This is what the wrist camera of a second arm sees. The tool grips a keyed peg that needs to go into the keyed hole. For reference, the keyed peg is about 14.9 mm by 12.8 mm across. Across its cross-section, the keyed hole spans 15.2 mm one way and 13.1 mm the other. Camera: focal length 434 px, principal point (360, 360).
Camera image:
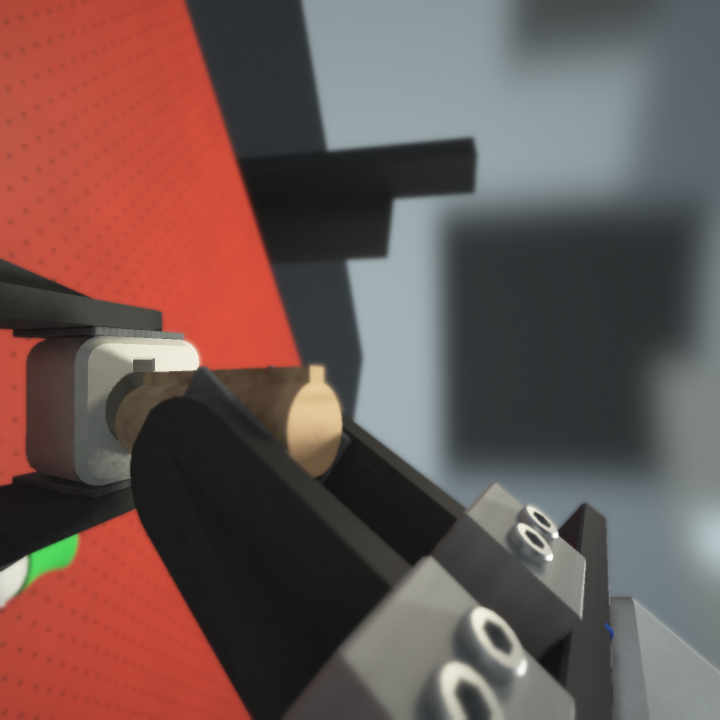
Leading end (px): (150, 420)
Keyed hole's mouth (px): (143, 407)
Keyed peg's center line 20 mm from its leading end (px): (234, 424)
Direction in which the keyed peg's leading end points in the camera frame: [-0.87, 0.04, 0.49]
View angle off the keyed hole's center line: 35°
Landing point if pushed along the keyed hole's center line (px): (144, 420)
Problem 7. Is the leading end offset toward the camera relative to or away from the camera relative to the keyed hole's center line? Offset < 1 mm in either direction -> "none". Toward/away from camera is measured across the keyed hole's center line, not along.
none
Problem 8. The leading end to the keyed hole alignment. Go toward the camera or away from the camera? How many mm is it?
0 mm
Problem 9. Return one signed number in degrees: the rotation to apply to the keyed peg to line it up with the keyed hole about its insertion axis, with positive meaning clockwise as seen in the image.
-3
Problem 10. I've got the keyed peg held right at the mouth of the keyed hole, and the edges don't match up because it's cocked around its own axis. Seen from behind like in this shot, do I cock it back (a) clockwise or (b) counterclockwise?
b
